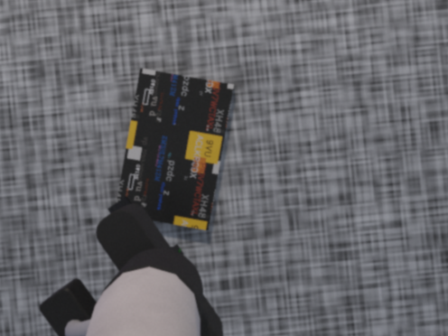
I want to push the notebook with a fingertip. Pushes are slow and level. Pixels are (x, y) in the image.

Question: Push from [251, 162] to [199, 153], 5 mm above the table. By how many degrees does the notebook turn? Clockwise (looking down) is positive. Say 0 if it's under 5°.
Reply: 0

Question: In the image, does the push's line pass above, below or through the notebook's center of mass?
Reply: Through it

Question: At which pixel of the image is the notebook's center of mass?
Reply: [174, 149]

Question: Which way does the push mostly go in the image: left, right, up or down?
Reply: left
